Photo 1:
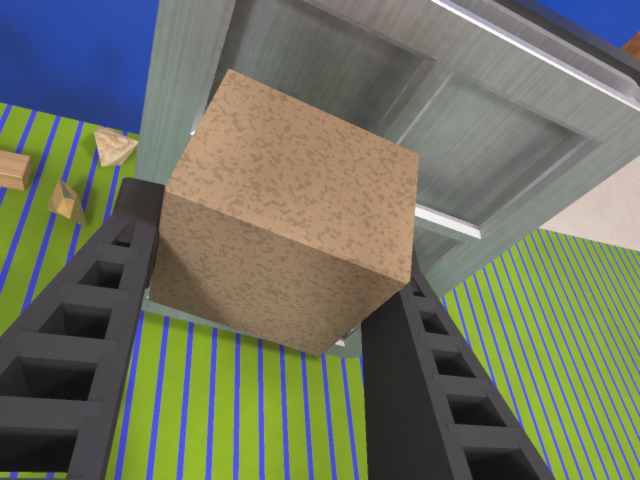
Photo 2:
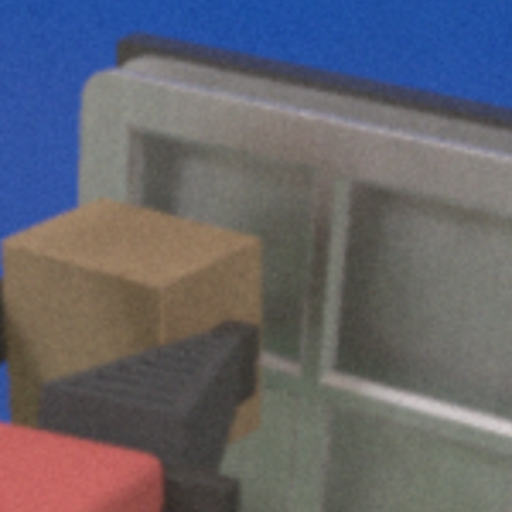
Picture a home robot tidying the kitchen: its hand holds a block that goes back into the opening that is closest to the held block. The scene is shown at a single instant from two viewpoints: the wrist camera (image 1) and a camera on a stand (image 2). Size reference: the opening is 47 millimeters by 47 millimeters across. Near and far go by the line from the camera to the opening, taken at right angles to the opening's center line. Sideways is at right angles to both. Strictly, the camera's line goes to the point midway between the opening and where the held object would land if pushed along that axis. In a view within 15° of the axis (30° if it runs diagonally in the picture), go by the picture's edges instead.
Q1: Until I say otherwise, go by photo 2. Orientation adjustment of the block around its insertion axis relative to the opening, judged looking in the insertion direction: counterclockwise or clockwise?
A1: clockwise
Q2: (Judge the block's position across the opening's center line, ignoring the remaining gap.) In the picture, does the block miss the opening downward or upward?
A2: It misses downward in the picture.
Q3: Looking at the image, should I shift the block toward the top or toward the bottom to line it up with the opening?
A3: Shift it toward the top of the image.
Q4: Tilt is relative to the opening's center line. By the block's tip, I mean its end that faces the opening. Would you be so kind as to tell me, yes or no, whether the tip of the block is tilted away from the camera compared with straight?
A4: No
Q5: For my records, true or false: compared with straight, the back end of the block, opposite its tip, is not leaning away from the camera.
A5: False
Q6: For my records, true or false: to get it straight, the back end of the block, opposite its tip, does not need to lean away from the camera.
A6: True
